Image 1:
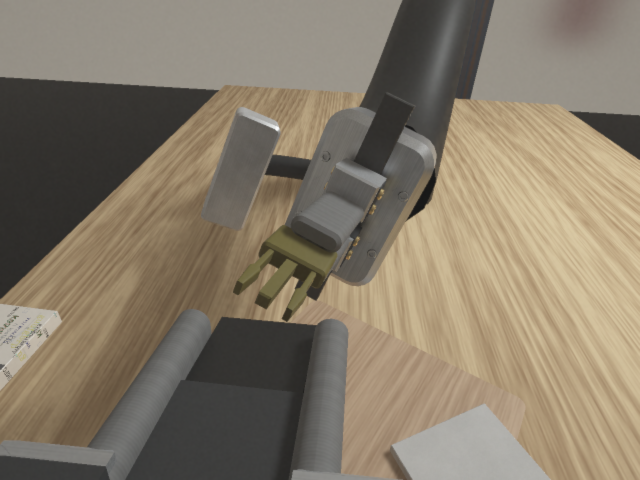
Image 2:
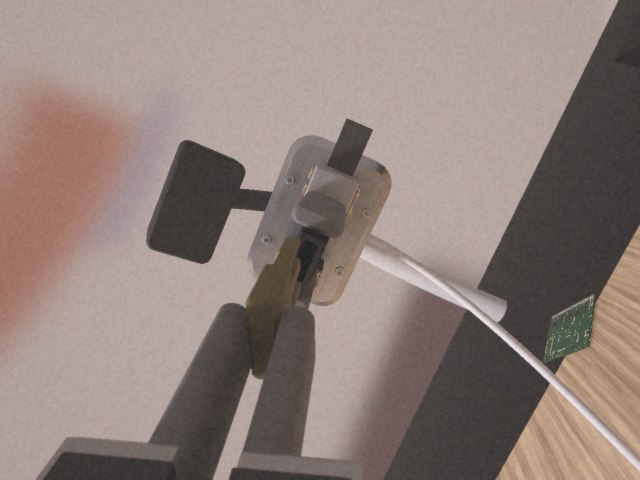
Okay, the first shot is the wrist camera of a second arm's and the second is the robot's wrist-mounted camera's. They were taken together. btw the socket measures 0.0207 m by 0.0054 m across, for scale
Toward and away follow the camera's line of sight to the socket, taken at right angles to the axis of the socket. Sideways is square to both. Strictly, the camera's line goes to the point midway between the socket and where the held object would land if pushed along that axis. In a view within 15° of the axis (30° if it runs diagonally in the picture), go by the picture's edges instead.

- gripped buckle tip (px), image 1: (262, 301)
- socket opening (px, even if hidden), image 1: (270, 335)
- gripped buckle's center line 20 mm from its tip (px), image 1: (286, 270)
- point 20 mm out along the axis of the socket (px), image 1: (285, 293)
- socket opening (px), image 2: (300, 267)
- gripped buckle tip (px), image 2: (293, 262)
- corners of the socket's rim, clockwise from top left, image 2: (304, 239), (318, 245), (296, 295), (283, 289)
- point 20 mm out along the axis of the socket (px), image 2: (291, 288)
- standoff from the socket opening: 10.8 mm
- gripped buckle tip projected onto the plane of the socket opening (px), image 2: (298, 252)
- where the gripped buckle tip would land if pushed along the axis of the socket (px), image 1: (251, 324)
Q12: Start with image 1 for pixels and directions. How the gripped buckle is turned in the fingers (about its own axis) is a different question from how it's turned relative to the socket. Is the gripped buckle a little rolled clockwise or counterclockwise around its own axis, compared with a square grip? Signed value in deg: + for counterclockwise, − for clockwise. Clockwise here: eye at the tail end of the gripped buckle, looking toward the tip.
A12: 0
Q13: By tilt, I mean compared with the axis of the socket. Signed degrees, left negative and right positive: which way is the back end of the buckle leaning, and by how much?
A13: +9°
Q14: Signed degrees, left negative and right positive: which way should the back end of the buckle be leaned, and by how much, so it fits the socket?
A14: -9°
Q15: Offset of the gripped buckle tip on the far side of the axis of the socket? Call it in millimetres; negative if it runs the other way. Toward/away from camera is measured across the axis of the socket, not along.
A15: -0.9
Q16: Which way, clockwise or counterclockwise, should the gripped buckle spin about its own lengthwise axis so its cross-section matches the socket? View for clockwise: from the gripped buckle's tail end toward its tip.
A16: clockwise
